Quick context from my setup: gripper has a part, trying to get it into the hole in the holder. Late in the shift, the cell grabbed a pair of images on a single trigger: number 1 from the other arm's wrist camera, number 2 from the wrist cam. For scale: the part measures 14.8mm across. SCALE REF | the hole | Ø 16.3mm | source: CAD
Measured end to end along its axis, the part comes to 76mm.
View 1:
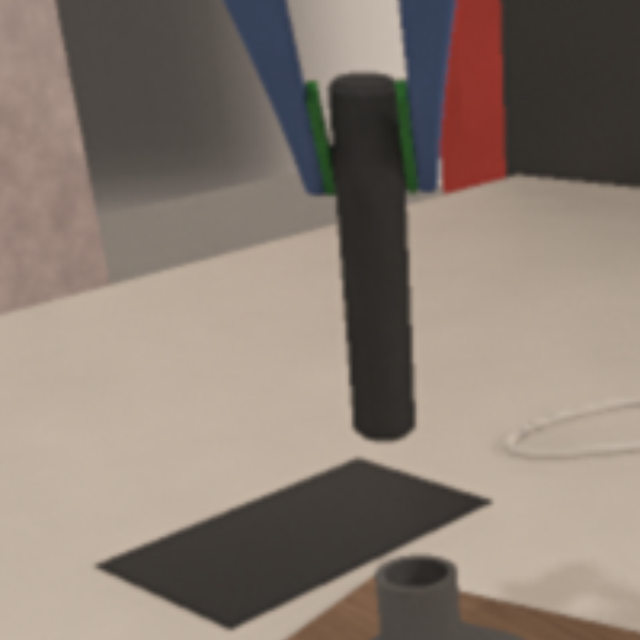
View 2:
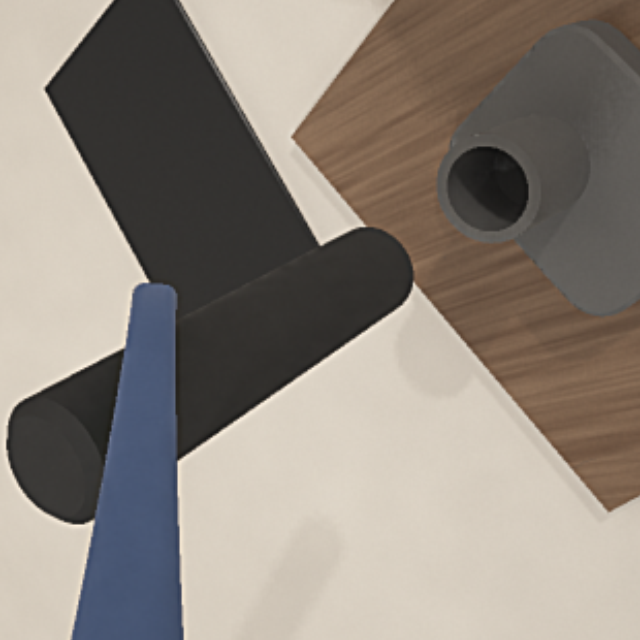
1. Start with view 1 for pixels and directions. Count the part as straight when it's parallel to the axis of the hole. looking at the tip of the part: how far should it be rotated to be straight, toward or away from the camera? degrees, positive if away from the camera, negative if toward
-6°
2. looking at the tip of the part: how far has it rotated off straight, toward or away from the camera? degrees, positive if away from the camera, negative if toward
+6°
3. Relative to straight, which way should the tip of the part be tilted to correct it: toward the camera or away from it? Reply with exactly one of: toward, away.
toward
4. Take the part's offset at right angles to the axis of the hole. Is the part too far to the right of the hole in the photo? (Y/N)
N
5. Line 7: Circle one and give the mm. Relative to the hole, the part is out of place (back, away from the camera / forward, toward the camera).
Forward, toward the camera, 1 mm
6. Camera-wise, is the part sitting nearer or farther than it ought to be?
nearer
